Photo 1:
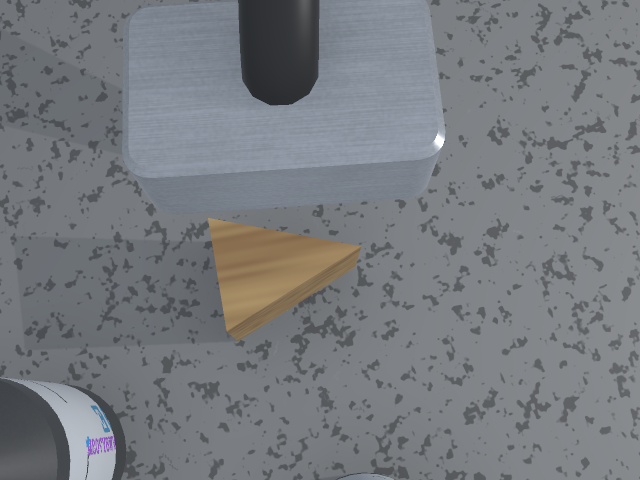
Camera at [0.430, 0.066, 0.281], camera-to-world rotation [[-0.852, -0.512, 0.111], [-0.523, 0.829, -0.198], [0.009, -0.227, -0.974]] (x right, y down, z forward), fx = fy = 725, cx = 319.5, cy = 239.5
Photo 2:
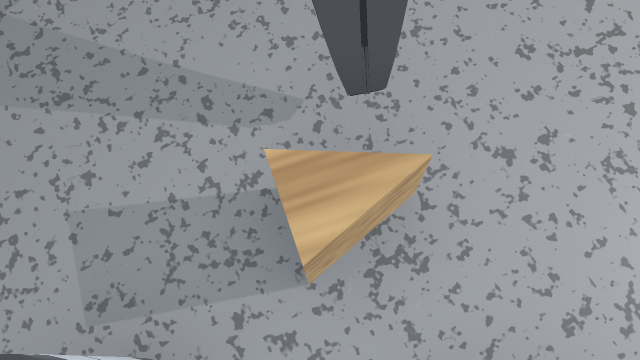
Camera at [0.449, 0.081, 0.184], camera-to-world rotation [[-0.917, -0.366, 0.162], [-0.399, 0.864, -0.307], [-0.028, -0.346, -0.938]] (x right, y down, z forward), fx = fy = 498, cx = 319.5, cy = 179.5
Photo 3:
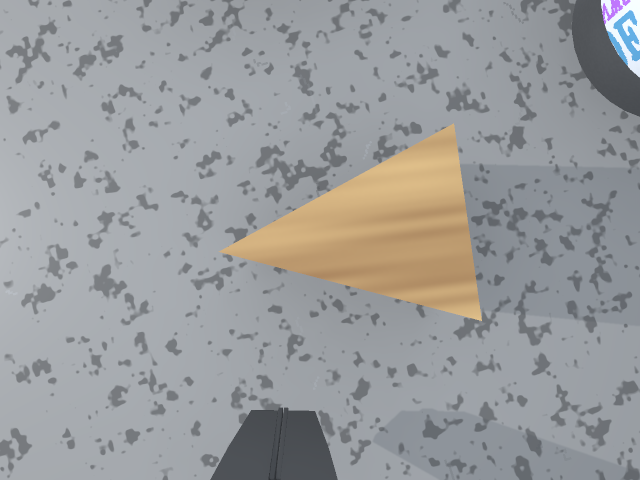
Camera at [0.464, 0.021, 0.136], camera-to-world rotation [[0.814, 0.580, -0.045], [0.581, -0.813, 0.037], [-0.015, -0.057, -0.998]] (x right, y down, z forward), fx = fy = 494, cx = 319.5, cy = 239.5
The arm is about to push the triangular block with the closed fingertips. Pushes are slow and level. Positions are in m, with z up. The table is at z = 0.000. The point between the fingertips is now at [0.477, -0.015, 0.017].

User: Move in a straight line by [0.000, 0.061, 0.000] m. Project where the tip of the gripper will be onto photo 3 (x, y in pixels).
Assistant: [430, 213]

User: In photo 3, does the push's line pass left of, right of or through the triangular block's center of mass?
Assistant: Right of it

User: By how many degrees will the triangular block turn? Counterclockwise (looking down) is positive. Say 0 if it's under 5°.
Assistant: 27
